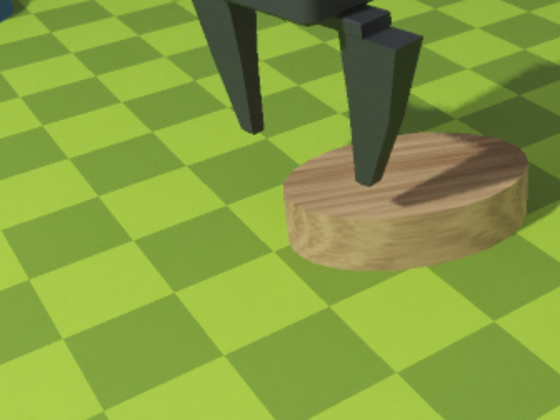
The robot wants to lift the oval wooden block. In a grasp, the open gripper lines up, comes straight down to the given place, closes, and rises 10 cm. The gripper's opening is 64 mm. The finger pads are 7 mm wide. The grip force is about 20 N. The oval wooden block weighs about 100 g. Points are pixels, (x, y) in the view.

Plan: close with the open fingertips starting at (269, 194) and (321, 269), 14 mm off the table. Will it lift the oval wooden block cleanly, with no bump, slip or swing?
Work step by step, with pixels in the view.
Way in: clear.
The fingers overlap it by 13 mm from their tips.
They meet a corner or a slope.
That's too steep for friction to hold.
Answer: No.
